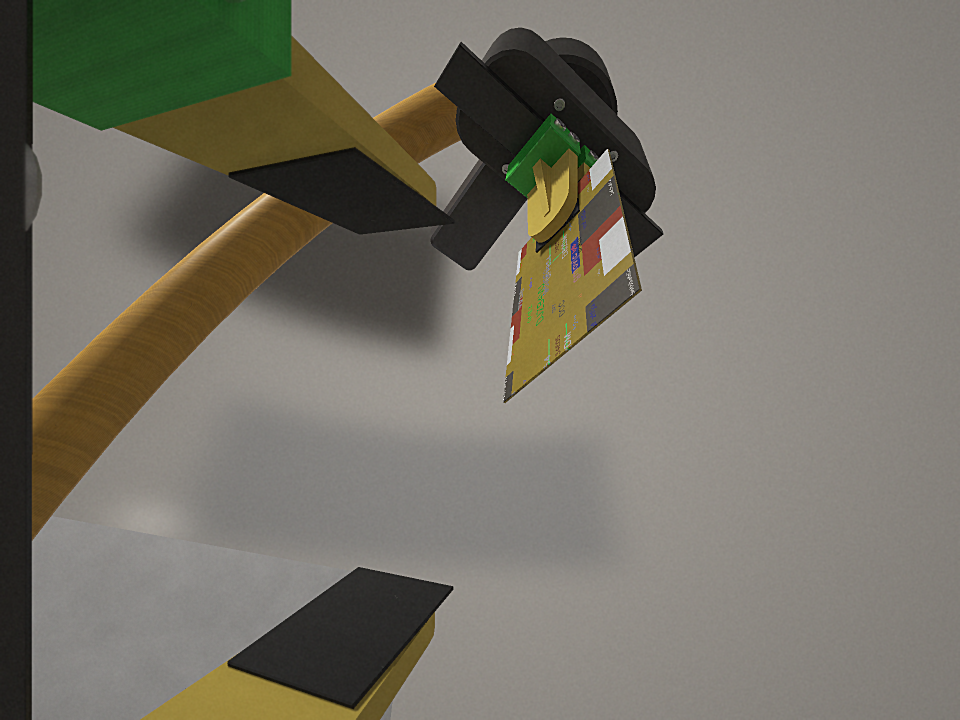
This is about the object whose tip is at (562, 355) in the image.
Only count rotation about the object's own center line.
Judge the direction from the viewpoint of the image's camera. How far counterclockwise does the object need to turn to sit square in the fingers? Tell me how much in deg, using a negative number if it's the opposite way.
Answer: -4
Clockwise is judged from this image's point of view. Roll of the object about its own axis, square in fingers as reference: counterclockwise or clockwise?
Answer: counterclockwise
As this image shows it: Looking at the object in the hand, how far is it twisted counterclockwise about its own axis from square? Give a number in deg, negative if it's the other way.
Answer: 4
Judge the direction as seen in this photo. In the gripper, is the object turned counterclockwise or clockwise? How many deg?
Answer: 4° counterclockwise
